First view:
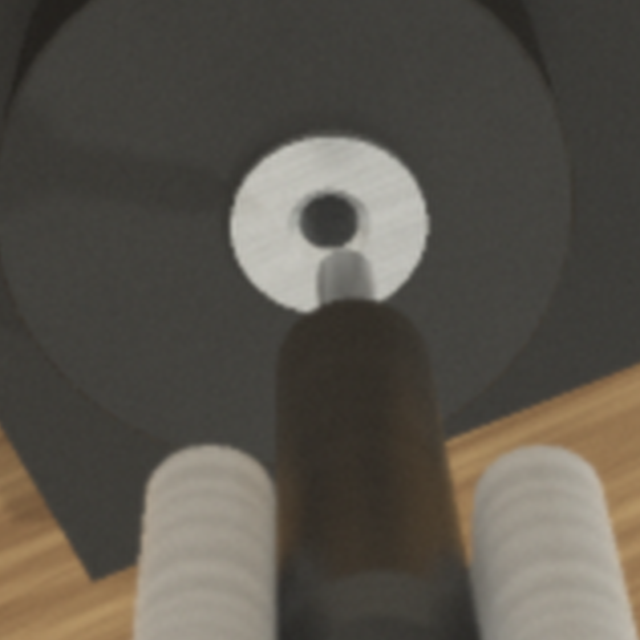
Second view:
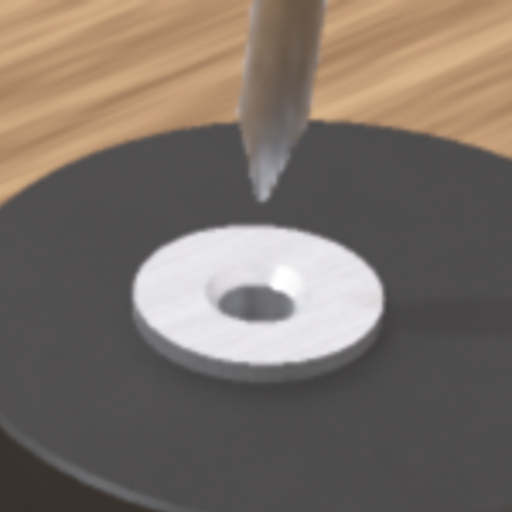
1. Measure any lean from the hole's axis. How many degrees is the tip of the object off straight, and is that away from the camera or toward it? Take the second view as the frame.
8°, away from the camera
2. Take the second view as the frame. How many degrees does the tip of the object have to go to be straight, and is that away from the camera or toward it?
8°, toward the camera
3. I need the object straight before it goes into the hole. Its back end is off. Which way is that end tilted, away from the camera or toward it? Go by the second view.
Toward the camera.
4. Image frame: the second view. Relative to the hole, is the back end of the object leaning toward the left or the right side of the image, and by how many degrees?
Toward the right side, 3 degrees
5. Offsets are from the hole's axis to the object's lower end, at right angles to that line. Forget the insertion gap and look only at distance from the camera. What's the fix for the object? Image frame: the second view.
Move it away from the camera.
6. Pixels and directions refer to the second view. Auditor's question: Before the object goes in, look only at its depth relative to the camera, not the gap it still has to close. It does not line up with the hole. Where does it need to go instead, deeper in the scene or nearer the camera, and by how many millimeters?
Deeper in the scene, 2.5 mm
